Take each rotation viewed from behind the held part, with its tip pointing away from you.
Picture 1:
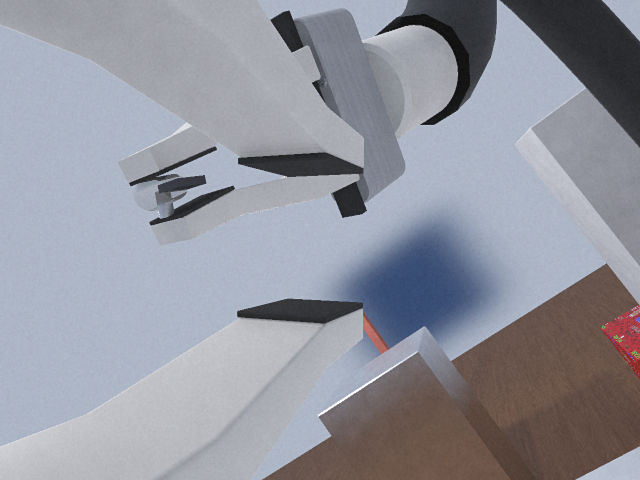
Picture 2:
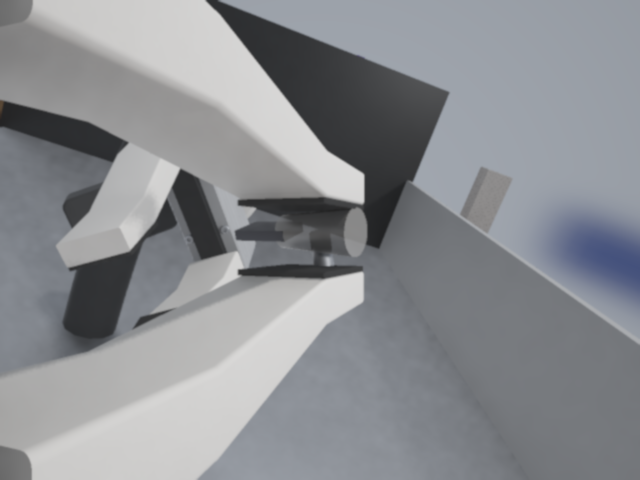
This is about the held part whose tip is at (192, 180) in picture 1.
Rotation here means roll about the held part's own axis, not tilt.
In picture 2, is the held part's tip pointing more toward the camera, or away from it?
Away
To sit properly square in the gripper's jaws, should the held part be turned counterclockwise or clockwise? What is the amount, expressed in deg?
Clockwise, 16°
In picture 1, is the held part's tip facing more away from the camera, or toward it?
Toward
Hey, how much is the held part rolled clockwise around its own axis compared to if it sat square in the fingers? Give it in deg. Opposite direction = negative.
-16
